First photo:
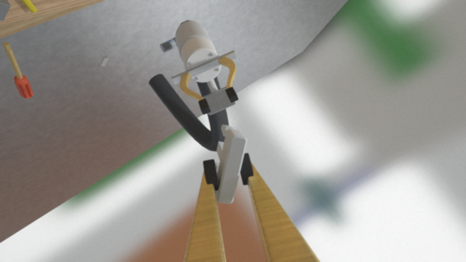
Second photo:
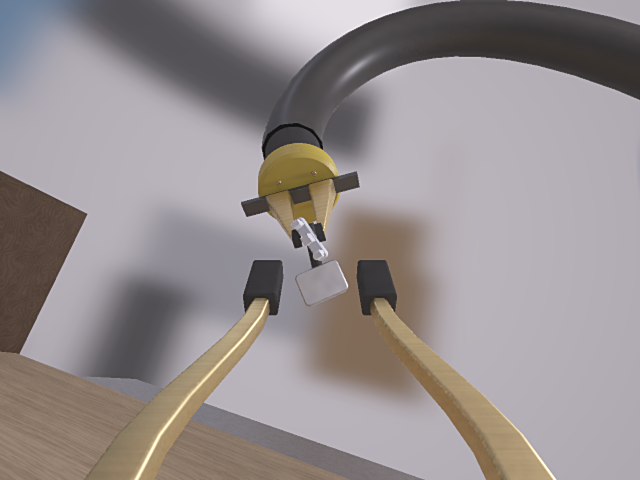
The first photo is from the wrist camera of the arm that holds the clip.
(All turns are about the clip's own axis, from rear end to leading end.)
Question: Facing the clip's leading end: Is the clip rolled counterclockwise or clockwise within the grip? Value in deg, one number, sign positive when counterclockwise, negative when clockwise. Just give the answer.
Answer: +21
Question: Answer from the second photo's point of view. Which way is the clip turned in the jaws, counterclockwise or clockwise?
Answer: Counterclockwise
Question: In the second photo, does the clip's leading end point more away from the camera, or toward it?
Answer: Toward
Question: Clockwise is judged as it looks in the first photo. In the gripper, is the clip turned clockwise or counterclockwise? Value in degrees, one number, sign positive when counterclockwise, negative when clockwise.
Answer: -21
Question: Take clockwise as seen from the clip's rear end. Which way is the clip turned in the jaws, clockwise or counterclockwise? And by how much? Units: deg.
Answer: Clockwise, 21°
